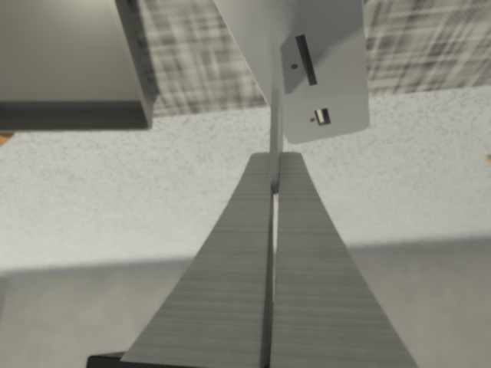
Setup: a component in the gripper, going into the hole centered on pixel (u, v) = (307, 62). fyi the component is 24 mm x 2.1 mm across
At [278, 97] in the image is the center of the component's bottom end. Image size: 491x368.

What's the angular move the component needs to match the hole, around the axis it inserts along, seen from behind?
10 degrees counterclockwise
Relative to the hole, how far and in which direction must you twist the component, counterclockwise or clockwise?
Twist it 10° counterclockwise.
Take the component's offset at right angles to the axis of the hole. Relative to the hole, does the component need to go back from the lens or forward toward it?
Forward toward the lens, 7 mm.
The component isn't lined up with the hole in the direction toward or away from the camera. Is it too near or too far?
Too far
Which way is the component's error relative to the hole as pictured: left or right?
Left
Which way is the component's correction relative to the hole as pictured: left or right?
Right
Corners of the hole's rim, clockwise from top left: [294, 36], [304, 34], [317, 84], [309, 86]
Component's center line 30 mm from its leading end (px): [276, 182]
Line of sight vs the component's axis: 55°
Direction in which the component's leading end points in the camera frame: [0.05, -0.93, 0.36]
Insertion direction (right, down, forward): [-0.05, -0.93, 0.37]
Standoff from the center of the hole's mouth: 6 mm
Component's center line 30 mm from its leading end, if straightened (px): [287, 182]
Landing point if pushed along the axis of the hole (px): [276, 81]
